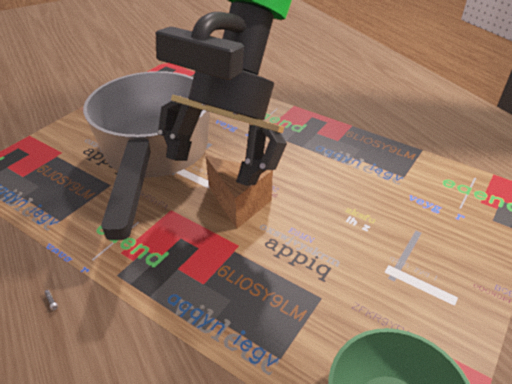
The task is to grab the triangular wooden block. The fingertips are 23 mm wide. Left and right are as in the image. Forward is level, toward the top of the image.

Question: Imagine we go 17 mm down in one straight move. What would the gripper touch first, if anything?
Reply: The triangular wooden block
